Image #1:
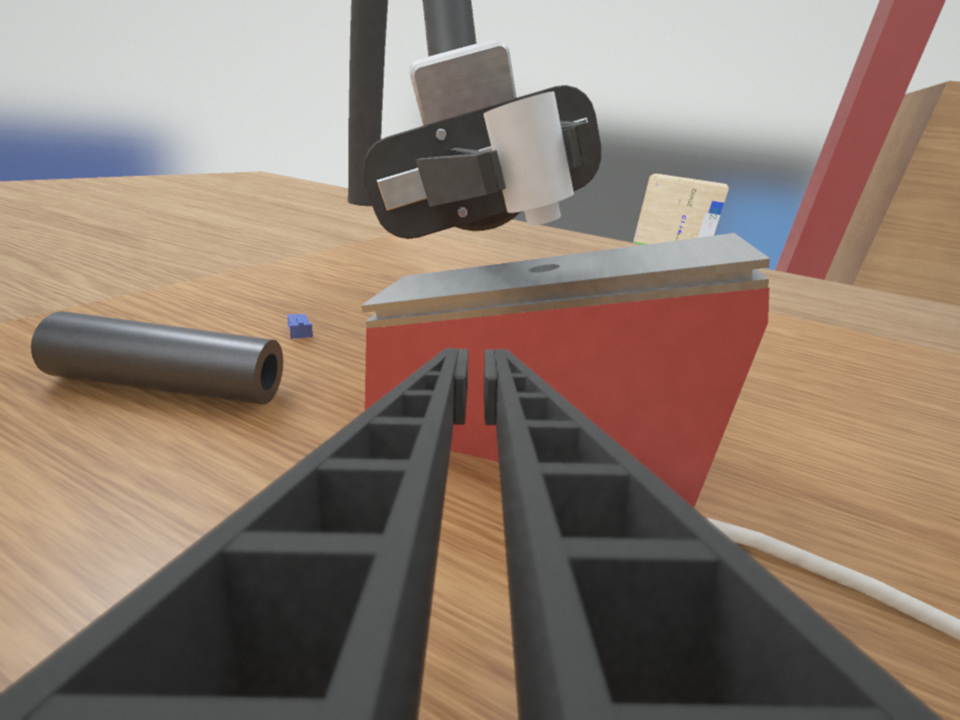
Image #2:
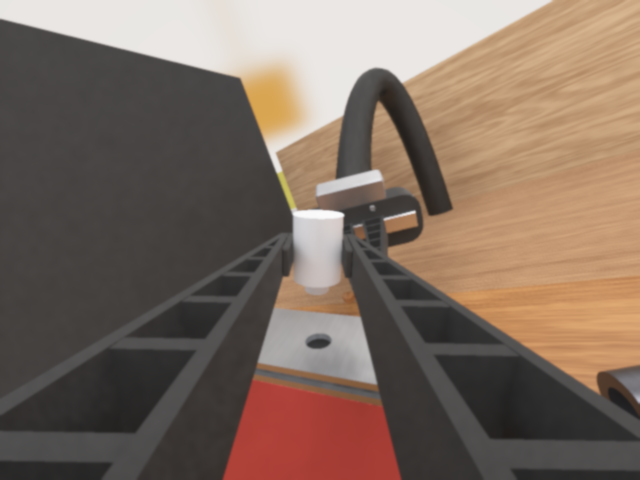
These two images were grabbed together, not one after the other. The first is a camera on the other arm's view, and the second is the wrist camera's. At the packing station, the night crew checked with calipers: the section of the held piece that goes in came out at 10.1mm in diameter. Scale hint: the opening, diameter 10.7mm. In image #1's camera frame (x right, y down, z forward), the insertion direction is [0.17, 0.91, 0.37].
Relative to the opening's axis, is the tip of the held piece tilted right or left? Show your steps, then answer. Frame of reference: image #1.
Tip at (544, 220)
30 mm back along its center line: (520, 113)
If it were straight, that would be at (530, 110)
The difference has a component of 10.2 px left
At about 3.66 px/mm, that's 10.2 / 3.66 = 2.8 mm
Its tail end leans asin(2.8 / 30) = 5° that way, so its tip points right
Answer: right
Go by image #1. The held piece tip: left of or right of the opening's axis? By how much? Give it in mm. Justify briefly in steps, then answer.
Tip at (544, 220), opening at (543, 268)
Gap along the axis ≈ 16.7 mm
Pushed straight in, it lands at (550, 275)
Its miss has a component of 6.1 px right
Scale that way ≈ 3.13 px/mm
Offset = 6.1 / 3.13 = 1.9 mm
Answer: right, 1.9 mm
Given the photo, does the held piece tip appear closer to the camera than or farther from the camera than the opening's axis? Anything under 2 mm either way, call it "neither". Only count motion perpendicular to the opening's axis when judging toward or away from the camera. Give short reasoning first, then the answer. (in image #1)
Image #1: tip at (544, 220), opening at (543, 268)
Image #2: tip at (316, 290), opening at (318, 340)
Let g be the gap along the axis, d the offset away from image #1's camera, and s the offset to the right in image #1
s ≈ 1.9 mm
In image #1 it looks 13.8 mm out along the axis: 0.98 g + 0.21 d = 13.8
In image #2 it looks 20.3 mm out along the axis: 0.83 g - 0.54 d + 0.14 s = 20.3
Solving: g = 16.6 mm, d = -11.6 mm
Answer: closer
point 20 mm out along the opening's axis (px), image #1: (536, 206)
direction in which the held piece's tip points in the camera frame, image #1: [0.27, 0.89, 0.37]
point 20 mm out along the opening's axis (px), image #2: (314, 294)
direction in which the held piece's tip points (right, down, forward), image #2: [-0.02, 0.97, 0.24]
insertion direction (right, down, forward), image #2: [0.07, 0.97, 0.24]
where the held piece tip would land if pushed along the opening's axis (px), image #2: (319, 325)
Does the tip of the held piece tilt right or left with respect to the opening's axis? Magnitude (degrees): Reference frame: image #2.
left, 6°
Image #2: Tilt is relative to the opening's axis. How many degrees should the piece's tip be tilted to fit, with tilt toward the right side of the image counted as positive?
6°
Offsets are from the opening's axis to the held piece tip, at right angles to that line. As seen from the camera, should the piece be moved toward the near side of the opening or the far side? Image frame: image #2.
near
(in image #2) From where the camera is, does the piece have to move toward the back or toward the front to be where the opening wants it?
front
